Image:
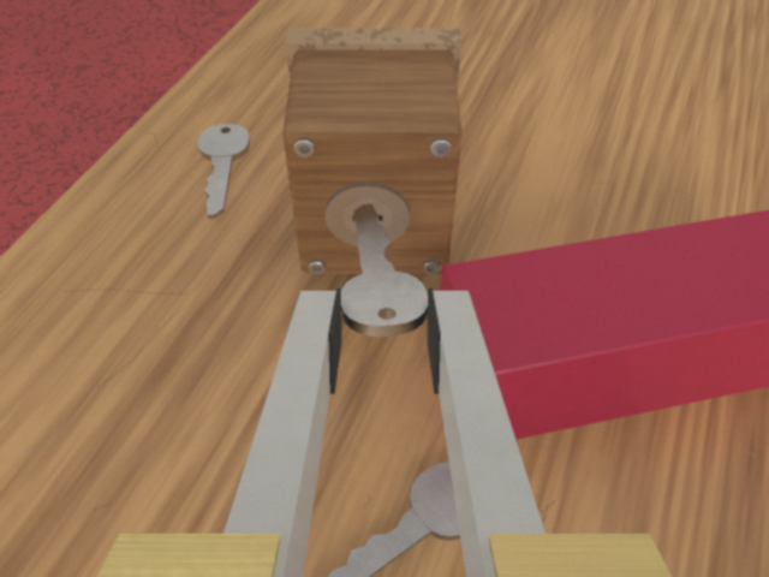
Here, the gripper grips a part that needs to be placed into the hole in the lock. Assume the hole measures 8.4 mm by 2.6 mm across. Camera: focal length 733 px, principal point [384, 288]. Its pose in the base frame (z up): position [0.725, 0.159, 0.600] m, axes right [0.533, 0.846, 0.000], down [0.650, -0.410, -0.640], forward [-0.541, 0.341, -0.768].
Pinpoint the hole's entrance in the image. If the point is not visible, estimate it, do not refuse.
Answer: [367, 218]
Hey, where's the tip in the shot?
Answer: [367, 207]
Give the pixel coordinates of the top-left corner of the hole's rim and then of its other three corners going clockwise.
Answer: [352, 214], [382, 214], [382, 221], [352, 221]
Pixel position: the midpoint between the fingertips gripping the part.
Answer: [384, 315]
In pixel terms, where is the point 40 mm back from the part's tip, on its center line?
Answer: [384, 301]
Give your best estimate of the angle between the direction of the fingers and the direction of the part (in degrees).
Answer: 19°
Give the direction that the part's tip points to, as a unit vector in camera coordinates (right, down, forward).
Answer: [-0.11, -0.61, 0.79]
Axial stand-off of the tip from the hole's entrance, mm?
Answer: 7.6 mm
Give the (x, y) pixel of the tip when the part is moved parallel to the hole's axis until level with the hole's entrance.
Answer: [368, 187]
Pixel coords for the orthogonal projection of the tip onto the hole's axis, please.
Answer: [367, 237]
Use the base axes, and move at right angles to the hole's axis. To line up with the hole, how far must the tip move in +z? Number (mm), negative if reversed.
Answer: -11.5
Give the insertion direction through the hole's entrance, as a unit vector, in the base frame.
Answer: [-0.85, 0.53, 0.00]
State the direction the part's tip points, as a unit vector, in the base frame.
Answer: [-0.88, 0.43, -0.21]
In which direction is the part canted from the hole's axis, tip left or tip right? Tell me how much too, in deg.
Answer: Left, 6°
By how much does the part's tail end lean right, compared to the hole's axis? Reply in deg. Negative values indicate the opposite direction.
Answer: 6
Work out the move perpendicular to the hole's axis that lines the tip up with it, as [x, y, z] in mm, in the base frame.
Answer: [-0.2, -0.3, -11.5]
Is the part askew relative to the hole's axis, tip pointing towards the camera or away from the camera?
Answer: Away
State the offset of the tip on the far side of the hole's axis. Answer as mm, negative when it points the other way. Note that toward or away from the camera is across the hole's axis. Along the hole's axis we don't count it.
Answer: -11.5
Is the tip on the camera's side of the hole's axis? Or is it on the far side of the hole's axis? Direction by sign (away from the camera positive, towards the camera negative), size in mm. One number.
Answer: -11.5
